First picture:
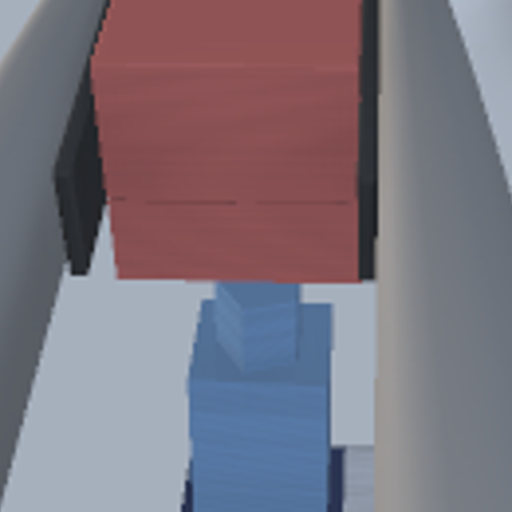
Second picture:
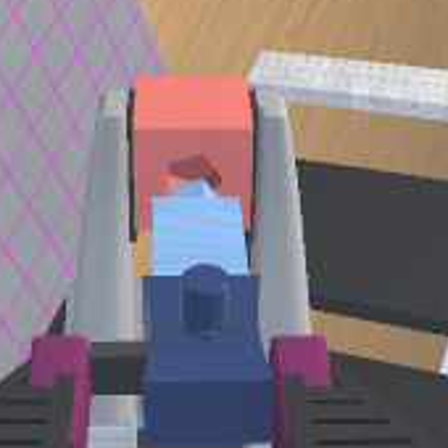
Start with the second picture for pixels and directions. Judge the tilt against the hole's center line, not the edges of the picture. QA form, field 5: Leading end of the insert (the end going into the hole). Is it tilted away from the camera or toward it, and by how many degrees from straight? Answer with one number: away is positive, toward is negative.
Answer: -4°

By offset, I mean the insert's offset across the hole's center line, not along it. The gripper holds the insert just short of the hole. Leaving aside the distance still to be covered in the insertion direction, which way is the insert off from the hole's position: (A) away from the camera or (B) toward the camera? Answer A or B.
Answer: B

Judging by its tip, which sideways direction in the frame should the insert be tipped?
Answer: Right
